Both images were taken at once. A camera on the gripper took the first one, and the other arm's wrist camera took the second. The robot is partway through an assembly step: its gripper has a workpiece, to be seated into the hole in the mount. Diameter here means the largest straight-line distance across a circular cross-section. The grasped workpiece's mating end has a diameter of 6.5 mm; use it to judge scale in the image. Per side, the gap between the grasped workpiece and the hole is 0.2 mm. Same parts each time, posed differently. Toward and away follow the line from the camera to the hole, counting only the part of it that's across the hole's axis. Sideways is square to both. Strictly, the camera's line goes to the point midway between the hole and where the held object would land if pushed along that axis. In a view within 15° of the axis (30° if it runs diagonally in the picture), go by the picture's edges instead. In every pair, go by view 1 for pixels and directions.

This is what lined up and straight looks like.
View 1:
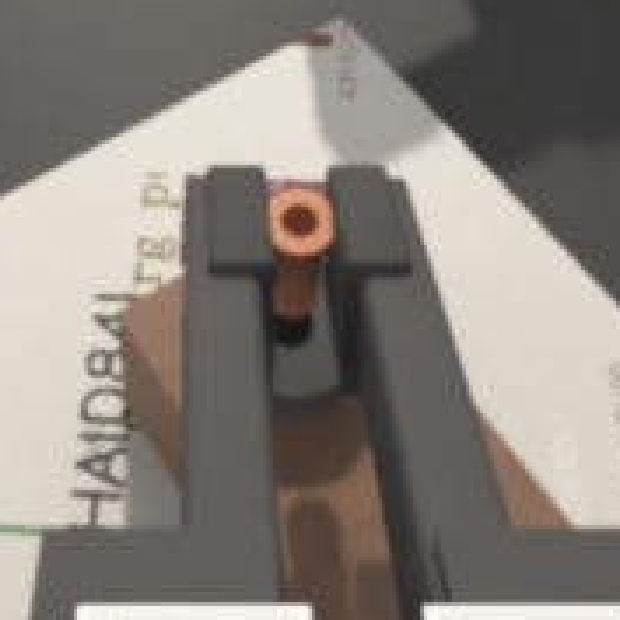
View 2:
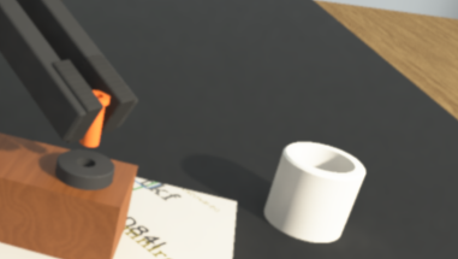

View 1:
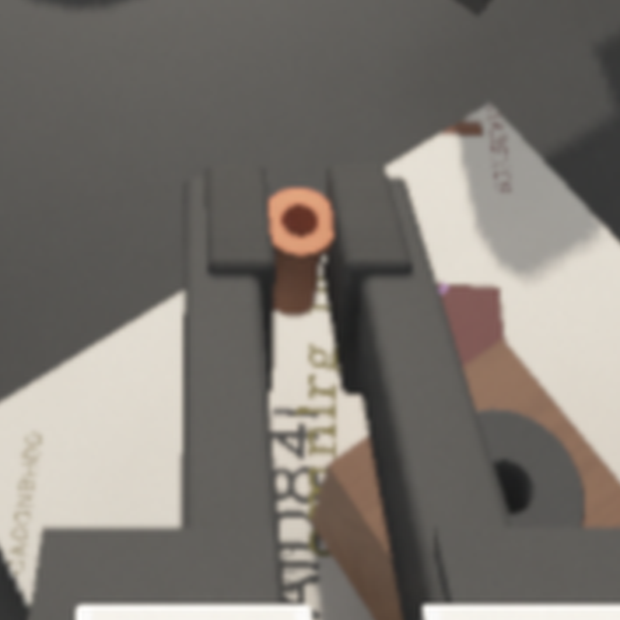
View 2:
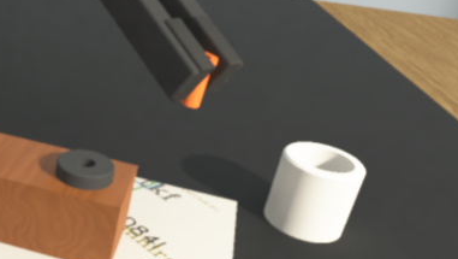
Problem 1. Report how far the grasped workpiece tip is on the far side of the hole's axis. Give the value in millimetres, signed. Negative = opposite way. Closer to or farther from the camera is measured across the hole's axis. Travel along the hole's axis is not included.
1.0
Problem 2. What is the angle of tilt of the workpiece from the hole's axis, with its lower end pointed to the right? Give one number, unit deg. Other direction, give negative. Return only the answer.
3
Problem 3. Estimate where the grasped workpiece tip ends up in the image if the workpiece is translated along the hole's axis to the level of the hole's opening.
(279, 365)

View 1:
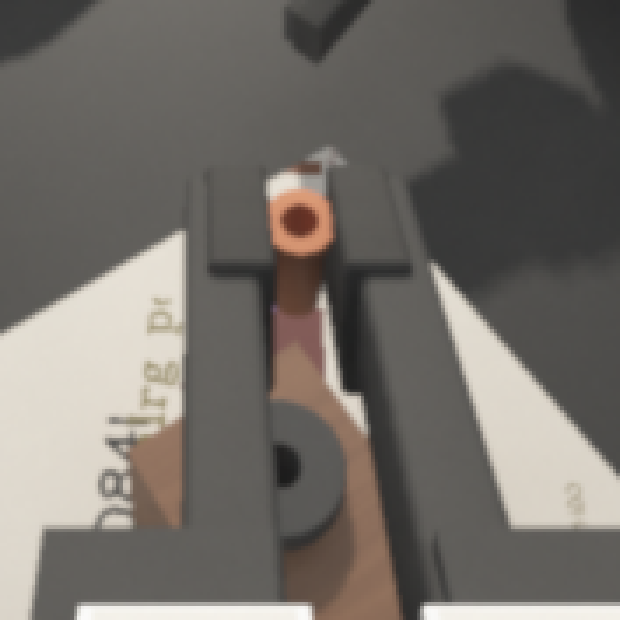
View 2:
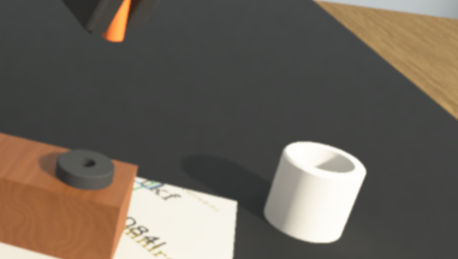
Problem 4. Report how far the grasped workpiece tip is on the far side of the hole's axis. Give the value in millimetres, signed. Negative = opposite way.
2.9
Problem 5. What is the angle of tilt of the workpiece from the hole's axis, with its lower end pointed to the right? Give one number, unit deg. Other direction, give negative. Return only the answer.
2
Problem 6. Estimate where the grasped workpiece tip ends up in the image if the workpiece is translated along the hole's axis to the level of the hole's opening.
(280, 446)

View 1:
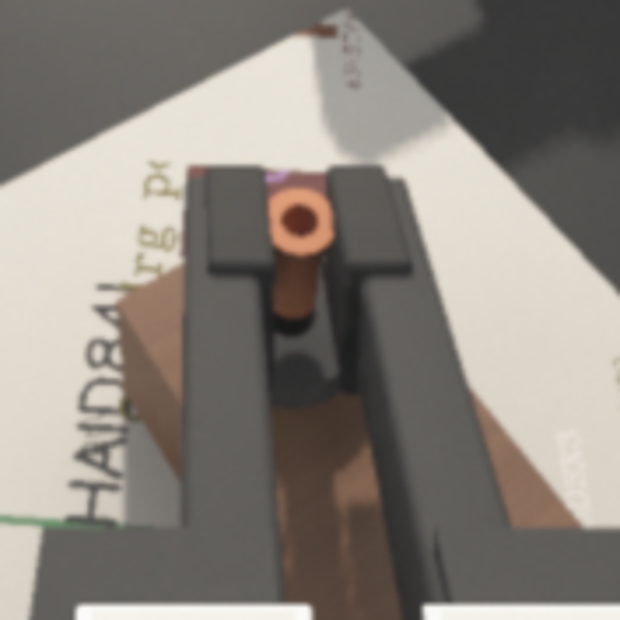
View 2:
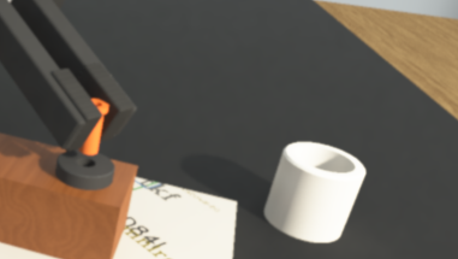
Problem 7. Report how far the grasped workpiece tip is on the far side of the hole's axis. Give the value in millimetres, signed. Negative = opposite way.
0.1
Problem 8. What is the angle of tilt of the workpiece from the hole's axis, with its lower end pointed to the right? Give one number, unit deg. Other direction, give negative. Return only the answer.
0
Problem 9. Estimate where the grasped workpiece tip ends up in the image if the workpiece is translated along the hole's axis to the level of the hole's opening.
(290, 312)
